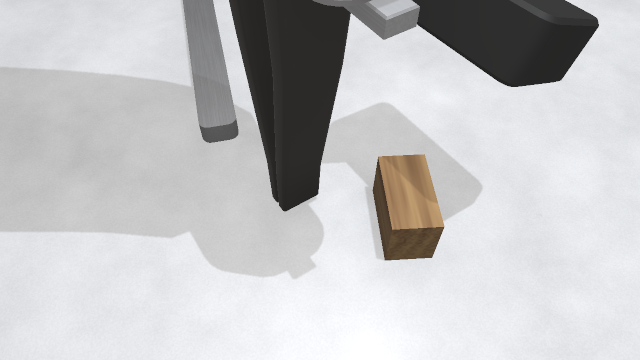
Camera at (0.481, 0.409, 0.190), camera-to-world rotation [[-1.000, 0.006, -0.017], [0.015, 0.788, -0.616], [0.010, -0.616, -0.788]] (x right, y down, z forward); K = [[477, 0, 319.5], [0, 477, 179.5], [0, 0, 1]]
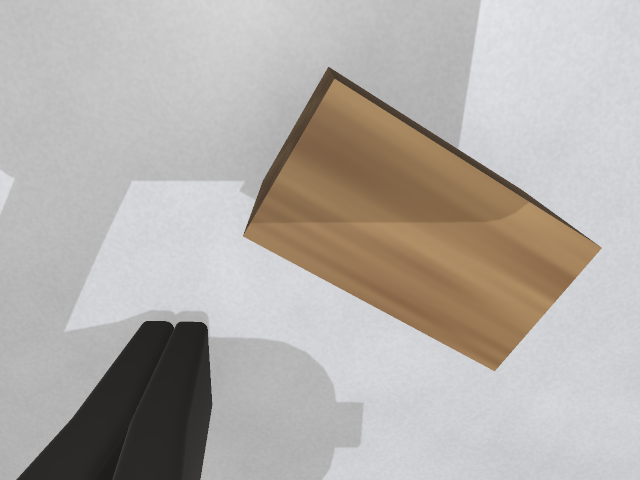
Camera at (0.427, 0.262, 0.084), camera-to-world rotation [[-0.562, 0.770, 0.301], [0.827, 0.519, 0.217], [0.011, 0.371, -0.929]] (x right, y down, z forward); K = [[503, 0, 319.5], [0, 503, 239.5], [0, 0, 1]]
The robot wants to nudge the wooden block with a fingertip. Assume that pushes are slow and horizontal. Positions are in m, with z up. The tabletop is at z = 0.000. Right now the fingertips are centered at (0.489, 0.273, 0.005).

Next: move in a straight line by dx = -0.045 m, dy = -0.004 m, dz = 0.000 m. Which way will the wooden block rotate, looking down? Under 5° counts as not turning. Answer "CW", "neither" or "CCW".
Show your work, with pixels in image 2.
The push goes from (178, 367) to (289, 157).
In image 2, it goes mostly up.
The center of mass is at (406, 209). Projected to the push's height, it's at (397, 193).
The push's line passes left of the center of mass.
Pushing up, left of the center of mass, turns it clockwise.
Answer: CW
